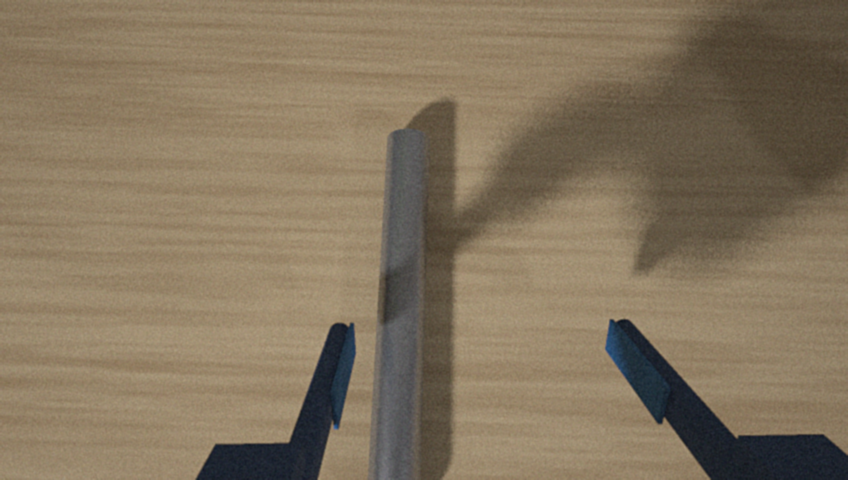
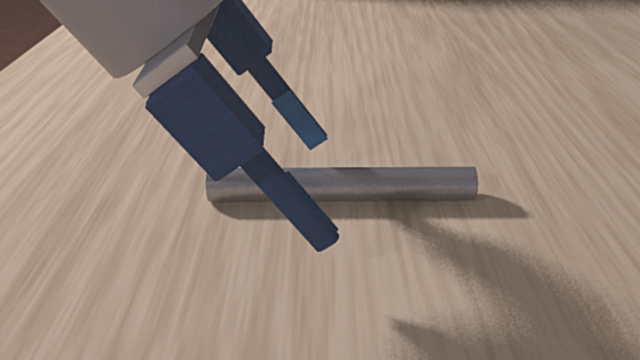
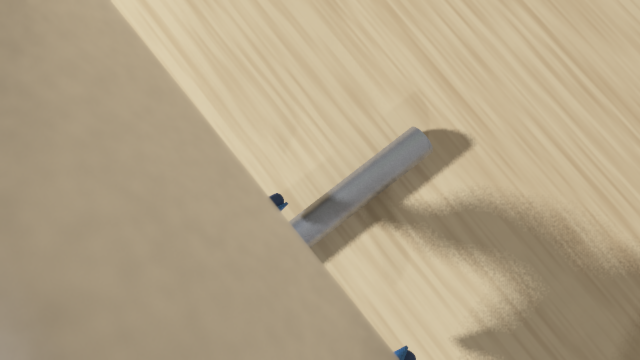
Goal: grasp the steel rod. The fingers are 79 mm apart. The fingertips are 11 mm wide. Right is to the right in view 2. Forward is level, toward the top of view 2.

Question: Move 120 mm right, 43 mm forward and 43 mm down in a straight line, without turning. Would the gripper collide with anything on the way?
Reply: Yes.
